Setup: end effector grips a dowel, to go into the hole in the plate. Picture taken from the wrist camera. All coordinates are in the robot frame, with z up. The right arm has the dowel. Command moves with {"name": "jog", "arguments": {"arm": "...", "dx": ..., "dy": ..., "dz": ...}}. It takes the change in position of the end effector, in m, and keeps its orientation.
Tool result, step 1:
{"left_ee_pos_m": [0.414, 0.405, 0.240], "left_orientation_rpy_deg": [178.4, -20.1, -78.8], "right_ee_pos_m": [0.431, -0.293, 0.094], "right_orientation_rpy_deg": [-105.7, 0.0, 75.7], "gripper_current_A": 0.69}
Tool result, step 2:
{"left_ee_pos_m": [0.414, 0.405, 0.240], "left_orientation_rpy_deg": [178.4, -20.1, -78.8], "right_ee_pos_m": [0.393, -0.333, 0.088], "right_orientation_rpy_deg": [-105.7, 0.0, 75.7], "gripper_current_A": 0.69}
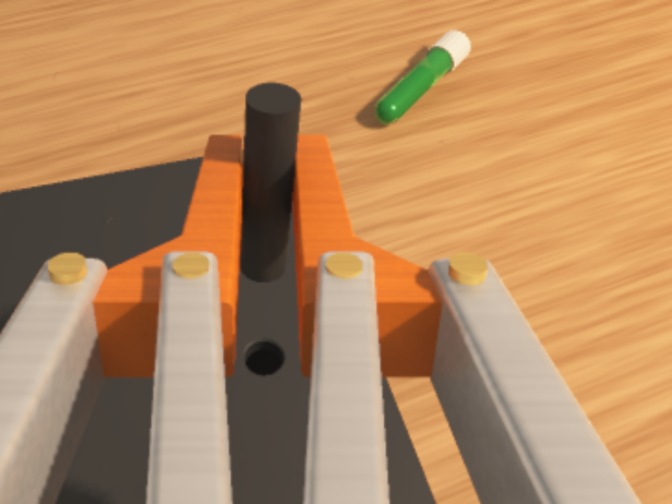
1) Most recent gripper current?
0.69 A
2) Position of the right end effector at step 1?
[0.431, -0.293, 0.094]
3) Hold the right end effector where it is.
{"name": "jog", "arguments": {"arm": "right", "dx": 0.000, "dy": 0.000, "dz": 0.000}}
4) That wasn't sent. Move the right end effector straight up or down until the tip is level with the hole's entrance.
{"name": "jog", "arguments": {"arm": "right", "dx": 0.000, "dy": 0.000, "dz": -0.040}}
